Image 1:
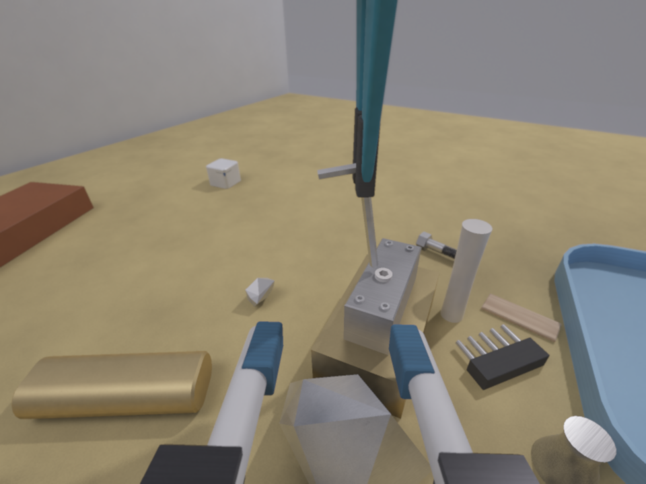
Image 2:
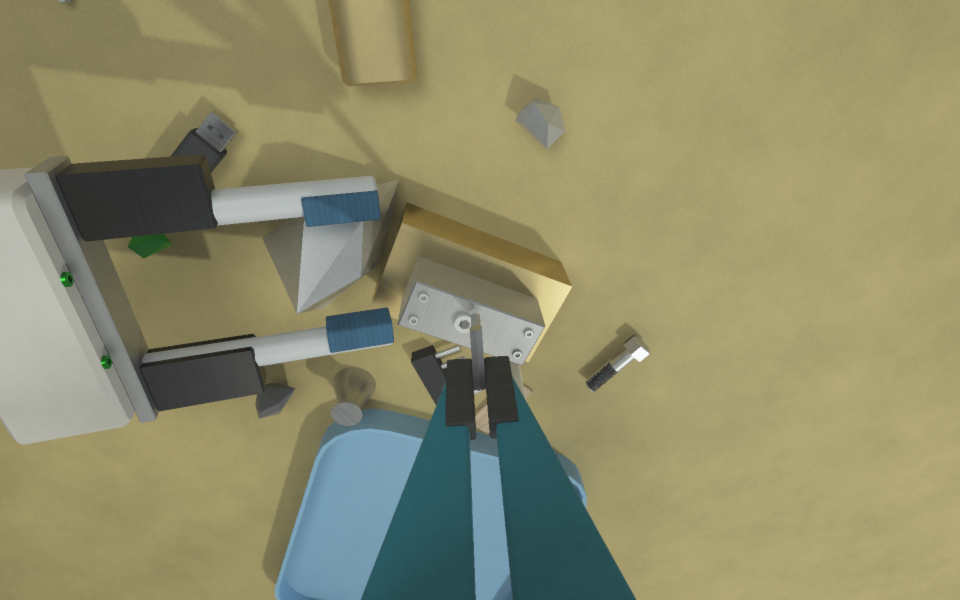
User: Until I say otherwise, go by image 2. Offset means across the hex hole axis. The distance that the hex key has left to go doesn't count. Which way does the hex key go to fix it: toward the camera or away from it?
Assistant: Away from the camera, 4.2 mm.
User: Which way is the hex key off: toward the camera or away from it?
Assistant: Toward the camera, 4.2 mm.
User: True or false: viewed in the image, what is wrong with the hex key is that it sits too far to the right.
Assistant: True
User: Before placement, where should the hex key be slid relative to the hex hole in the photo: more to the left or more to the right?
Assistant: It should be slid more to the left.
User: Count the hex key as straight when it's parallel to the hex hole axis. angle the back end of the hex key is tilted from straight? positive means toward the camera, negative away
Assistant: +9°
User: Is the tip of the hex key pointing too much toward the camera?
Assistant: No
